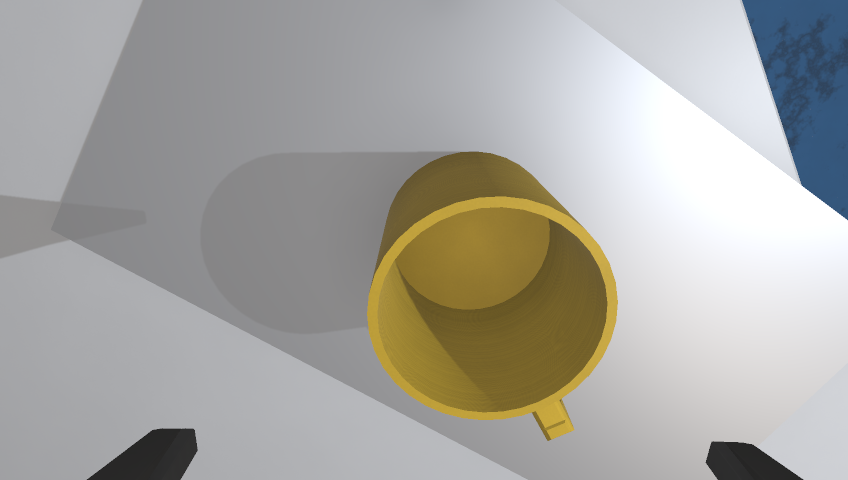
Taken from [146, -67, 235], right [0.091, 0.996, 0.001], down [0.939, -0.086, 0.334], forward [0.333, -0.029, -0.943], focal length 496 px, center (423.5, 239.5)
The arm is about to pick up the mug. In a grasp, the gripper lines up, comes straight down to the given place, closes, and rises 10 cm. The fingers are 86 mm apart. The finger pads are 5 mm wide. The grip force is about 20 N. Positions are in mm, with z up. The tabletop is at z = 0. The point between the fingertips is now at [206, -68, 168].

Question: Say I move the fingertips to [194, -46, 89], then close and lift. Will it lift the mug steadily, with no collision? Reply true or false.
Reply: false
